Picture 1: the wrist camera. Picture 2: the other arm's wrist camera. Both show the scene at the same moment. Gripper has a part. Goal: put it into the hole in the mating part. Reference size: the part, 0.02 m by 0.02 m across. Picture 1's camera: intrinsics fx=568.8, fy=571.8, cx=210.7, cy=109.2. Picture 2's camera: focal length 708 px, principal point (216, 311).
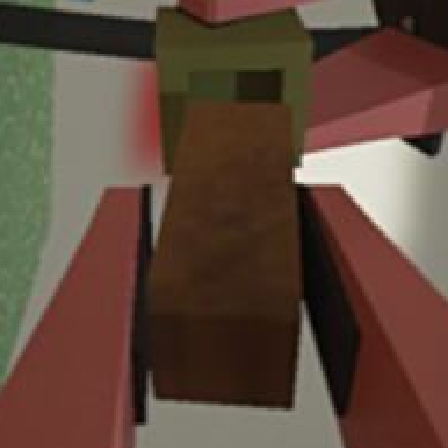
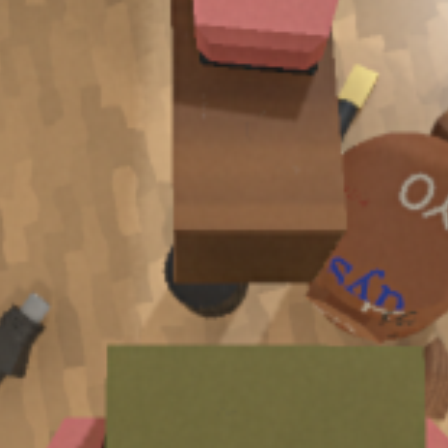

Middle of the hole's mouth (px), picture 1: (234, 113)
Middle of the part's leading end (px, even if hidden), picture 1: (239, 143)
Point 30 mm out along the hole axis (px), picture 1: (251, 204)
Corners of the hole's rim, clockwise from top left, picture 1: (186, 74), (281, 70), (277, 148), (189, 153)
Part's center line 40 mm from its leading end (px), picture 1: (226, 307)
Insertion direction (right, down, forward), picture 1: [-0.07, -0.52, 0.85]
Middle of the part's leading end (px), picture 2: (251, 261)
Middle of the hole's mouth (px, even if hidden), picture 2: (251, 351)
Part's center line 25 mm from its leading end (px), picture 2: (245, 86)
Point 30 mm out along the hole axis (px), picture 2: (251, 119)
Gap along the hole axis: 11.4 mm
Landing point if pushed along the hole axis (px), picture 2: (252, 351)
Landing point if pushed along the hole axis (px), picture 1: (234, 113)

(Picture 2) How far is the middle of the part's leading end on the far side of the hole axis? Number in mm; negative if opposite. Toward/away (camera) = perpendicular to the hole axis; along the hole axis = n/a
0.0

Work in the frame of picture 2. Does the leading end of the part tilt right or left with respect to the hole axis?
Right

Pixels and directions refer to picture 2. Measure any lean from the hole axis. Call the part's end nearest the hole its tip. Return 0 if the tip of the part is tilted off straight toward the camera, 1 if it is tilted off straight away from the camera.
0
